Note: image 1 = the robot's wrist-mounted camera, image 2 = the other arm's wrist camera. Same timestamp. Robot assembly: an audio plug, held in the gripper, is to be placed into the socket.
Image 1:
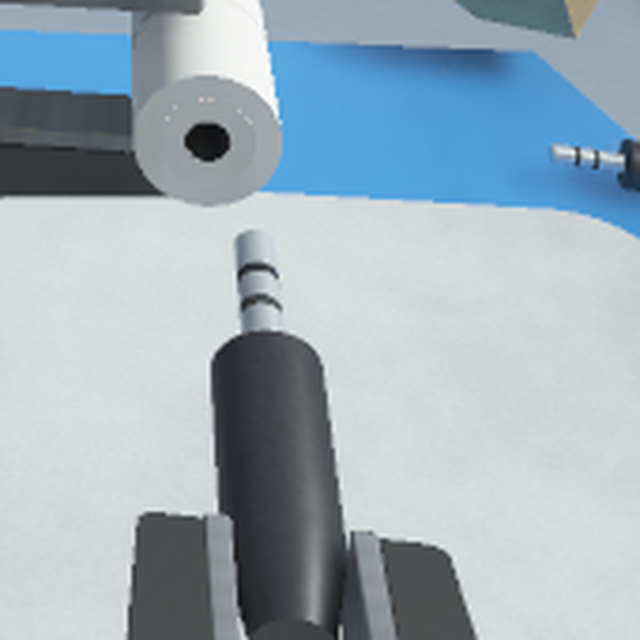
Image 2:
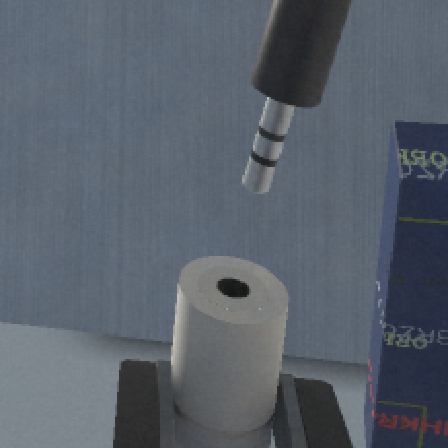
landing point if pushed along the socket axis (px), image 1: [244, 161]
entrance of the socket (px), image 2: [233, 288]
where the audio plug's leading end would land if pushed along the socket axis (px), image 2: [244, 273]
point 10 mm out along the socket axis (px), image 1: [213, 204]
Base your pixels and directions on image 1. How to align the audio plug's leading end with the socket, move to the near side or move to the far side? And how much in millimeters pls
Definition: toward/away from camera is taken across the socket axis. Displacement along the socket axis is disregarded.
near side, 2.3 mm
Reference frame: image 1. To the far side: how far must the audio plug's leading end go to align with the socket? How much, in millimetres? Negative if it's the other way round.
-2.3
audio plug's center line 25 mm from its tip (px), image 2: [309, 9]
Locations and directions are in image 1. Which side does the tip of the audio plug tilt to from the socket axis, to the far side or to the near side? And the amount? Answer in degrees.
near side, 10°
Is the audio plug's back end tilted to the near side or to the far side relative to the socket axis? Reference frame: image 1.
far side
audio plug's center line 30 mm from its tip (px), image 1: [284, 554]
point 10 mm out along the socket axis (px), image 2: [240, 217]
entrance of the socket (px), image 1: [207, 141]
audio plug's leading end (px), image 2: [254, 188]
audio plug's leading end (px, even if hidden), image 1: [254, 240]
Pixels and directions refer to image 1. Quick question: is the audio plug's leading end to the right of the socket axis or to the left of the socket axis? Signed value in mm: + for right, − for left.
+3.2
